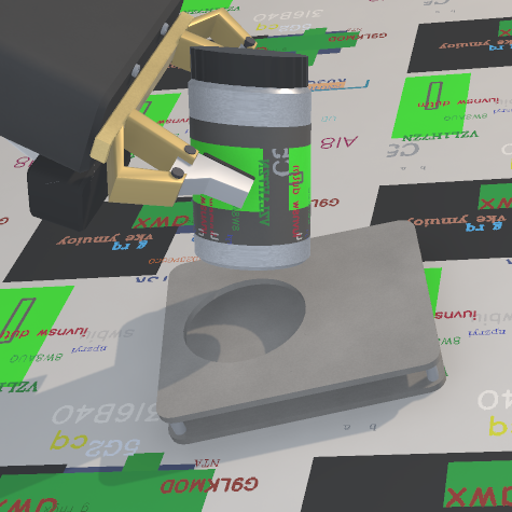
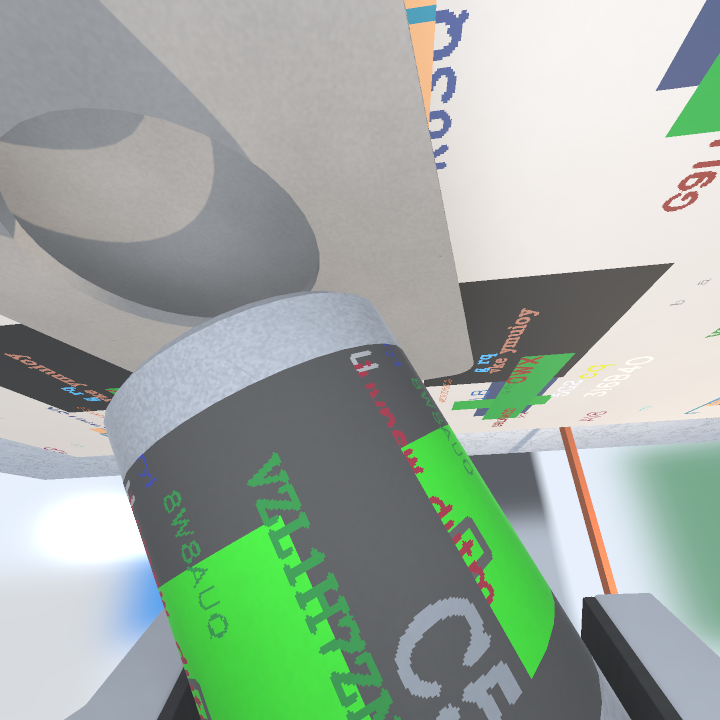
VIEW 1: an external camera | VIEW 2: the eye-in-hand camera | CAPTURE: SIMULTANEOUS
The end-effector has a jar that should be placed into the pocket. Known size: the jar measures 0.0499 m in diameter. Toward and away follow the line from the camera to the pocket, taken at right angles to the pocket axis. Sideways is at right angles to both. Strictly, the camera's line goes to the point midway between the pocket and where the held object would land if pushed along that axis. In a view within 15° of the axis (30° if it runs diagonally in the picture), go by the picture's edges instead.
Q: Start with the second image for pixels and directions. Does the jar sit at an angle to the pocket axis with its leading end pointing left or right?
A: left
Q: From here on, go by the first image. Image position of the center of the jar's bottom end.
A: (253, 256)
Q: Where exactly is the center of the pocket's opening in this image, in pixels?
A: (244, 318)
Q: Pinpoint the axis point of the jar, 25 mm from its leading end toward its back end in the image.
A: (252, 201)
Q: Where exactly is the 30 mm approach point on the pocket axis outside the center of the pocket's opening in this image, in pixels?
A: (223, 268)
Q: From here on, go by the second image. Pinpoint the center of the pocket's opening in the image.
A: (177, 255)
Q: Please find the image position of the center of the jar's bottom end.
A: (257, 371)
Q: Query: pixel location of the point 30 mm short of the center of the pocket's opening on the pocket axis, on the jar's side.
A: (145, 398)
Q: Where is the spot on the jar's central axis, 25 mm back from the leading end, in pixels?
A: (317, 495)
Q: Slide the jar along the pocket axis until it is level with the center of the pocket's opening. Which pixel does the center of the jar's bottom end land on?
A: (266, 272)
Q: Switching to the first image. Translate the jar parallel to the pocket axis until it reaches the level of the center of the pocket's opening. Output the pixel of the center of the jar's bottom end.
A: (268, 295)
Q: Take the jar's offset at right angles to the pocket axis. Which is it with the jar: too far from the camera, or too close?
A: Too far from the camera, 10.4 mm.
